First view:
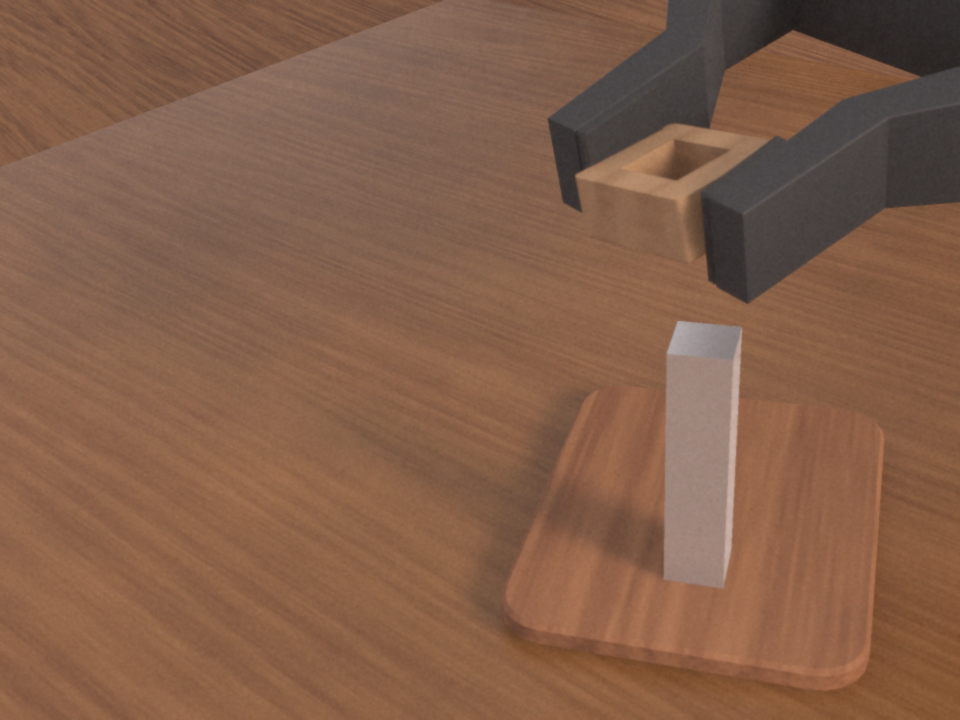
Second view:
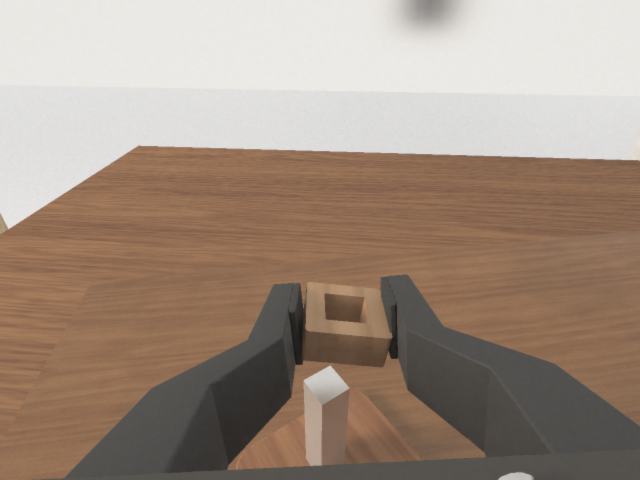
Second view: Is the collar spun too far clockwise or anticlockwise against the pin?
clockwise
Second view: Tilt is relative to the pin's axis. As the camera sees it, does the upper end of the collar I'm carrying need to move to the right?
No
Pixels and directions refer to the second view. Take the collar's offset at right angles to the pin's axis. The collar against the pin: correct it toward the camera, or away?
toward the camera
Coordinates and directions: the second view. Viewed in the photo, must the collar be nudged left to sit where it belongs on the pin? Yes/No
Yes
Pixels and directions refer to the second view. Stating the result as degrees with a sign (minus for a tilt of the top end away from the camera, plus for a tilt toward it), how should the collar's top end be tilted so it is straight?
+6°
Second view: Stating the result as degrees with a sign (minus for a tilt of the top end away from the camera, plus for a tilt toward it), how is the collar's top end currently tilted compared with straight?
-6°
